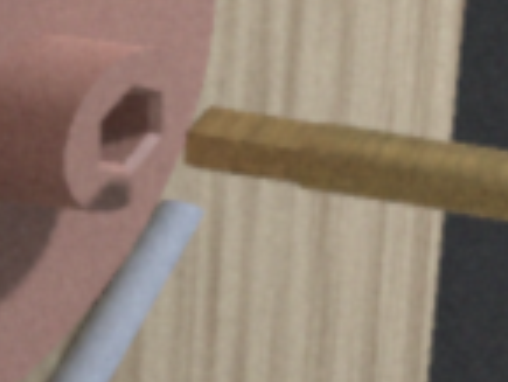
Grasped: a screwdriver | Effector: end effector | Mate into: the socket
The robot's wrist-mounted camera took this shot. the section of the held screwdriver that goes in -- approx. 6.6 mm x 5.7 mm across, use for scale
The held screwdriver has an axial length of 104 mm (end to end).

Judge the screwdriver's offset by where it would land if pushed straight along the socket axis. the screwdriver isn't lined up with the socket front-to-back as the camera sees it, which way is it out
back, away from the camera

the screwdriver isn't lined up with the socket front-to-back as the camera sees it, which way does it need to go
forward, toward the camera

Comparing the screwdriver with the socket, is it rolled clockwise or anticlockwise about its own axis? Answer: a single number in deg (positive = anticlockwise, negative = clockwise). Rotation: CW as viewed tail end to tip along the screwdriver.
-3

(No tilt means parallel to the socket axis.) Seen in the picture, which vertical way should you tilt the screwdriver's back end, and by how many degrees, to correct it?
Up, 2°

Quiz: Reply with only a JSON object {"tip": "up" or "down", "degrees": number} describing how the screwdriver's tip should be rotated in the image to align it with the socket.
{"tip": "down", "degrees": 2}

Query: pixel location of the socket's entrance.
[132, 129]

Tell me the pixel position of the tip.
[202, 137]

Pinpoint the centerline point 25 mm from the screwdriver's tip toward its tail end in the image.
[479, 181]

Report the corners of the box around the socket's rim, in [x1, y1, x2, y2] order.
[105, 93, 157, 165]

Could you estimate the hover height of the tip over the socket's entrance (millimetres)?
5.5 mm

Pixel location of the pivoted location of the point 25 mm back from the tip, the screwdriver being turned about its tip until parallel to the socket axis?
[480, 172]

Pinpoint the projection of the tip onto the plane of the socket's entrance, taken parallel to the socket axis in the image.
[138, 129]
